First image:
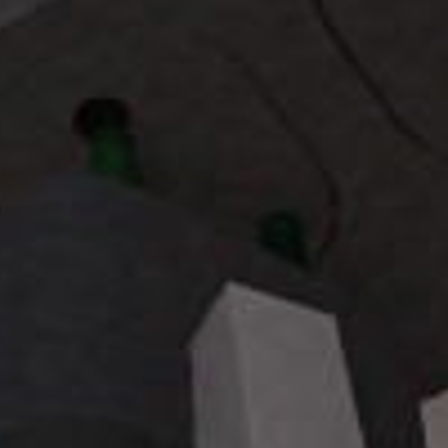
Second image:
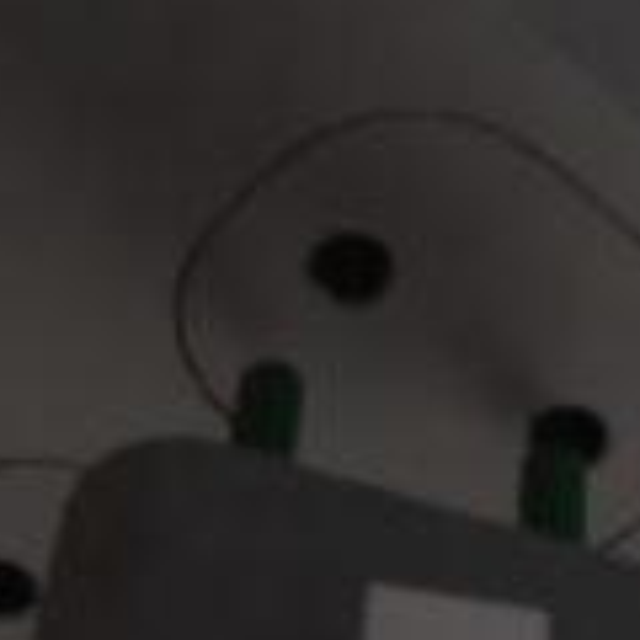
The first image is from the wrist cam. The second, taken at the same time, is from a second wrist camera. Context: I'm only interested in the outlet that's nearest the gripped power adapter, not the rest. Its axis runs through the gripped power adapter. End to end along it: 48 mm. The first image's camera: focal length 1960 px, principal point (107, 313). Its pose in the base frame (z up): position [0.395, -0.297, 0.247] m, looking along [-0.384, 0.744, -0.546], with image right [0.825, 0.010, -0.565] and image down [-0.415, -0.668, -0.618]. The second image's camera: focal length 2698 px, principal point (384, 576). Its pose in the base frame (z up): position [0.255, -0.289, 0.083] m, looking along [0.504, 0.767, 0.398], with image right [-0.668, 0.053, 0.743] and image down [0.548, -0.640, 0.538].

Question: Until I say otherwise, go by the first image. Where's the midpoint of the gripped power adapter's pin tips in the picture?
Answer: (197, 184)

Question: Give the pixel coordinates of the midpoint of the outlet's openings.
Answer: (158, 187)

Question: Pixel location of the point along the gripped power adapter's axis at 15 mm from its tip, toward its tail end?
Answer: (203, 287)

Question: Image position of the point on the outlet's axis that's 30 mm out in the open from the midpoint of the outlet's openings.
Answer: (165, 403)

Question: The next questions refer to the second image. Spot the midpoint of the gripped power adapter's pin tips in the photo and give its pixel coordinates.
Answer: (414, 424)

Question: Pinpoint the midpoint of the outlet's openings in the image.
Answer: (461, 357)

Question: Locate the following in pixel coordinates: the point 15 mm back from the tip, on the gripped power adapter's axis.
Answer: (400, 575)

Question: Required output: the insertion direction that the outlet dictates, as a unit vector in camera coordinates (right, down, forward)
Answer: [0.06, -0.65, 0.76]

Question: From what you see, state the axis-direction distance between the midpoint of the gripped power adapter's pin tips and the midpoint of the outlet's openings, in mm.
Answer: 3 mm

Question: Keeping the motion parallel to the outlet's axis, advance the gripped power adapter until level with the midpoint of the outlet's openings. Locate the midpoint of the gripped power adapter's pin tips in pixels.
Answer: (416, 398)

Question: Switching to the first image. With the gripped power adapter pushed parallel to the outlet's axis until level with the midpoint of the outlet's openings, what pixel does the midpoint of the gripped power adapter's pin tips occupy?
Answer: (196, 166)

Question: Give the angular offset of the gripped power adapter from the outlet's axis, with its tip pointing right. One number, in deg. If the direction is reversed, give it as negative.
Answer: 0

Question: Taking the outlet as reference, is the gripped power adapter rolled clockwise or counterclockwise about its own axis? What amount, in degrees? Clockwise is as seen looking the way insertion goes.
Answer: Counterclockwise, 24°

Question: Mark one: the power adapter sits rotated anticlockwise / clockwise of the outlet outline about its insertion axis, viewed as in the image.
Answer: anticlockwise

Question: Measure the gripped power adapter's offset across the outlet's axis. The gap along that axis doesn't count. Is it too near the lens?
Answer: Yes

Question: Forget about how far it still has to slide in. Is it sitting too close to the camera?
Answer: Yes

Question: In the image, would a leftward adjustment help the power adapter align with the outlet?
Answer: Yes

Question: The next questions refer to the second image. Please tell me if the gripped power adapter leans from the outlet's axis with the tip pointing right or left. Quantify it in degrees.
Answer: 0°
